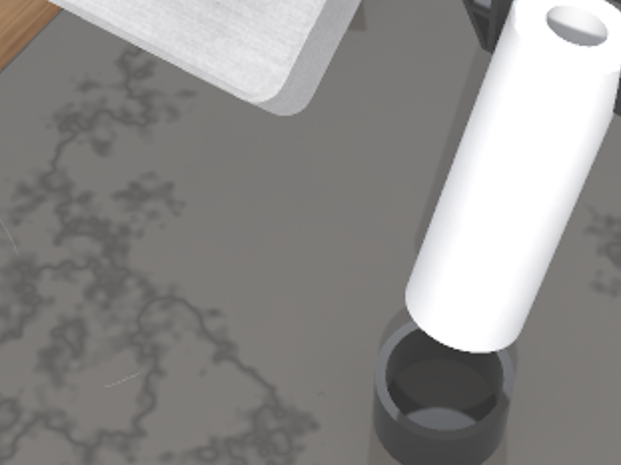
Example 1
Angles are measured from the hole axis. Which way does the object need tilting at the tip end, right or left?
Right

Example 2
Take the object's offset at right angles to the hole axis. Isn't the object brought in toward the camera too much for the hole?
No

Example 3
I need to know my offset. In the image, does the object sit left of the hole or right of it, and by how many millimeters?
Right of it, 2.9 mm

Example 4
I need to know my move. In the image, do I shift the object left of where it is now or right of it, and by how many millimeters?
Left of it, 2.9 mm

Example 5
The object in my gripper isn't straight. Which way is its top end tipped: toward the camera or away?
Away from the camera.

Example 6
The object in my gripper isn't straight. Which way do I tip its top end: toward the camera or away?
Toward the camera.
